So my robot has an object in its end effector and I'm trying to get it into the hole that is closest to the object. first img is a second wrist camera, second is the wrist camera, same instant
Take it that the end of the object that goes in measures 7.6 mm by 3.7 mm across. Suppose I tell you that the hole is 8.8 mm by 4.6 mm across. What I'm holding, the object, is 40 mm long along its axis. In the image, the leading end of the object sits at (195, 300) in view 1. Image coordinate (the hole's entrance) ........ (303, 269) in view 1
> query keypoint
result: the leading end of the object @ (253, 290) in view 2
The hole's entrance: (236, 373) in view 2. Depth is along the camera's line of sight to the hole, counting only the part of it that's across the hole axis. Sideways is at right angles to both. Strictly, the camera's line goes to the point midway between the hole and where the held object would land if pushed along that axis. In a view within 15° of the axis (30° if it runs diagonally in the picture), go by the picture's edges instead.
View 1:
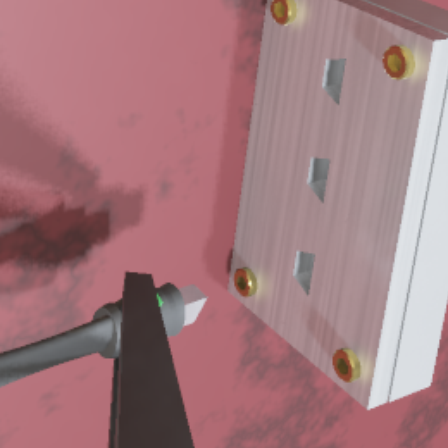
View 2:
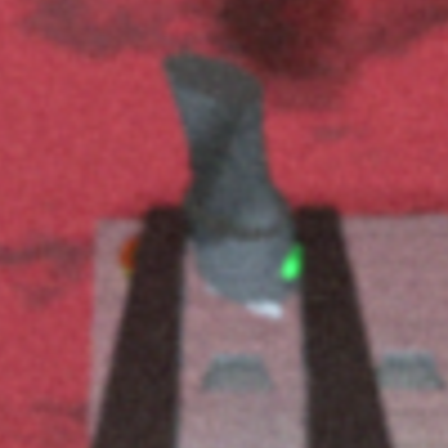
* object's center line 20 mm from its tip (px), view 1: (94, 336)
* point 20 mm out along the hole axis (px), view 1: (217, 294)
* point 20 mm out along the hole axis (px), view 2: (231, 296)
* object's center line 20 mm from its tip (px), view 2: (234, 194)
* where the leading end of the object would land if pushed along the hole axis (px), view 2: (257, 395)
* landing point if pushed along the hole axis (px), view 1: (315, 265)
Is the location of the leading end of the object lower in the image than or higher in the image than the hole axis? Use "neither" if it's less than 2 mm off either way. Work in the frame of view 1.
neither
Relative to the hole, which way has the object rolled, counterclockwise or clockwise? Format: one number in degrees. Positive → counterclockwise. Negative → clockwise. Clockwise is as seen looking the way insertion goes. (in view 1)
-24
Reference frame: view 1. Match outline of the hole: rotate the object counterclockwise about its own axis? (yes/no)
yes
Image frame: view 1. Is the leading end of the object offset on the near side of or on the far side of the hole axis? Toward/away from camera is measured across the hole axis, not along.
near side
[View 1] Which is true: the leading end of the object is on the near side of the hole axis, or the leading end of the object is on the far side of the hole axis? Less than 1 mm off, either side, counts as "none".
near side
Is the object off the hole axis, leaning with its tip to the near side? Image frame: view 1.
yes
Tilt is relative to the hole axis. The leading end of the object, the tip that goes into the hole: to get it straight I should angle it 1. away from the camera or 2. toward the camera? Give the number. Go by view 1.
1
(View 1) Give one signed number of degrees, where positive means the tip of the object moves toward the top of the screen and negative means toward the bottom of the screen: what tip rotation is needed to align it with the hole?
-3
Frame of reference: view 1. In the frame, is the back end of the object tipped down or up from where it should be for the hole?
down
